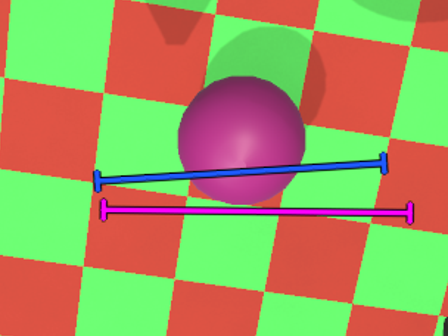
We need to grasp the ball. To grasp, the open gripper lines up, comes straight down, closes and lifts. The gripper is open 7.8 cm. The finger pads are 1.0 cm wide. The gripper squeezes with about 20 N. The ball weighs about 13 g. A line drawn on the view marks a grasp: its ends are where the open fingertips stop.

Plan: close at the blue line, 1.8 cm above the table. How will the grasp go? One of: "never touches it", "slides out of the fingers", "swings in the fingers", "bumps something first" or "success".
success
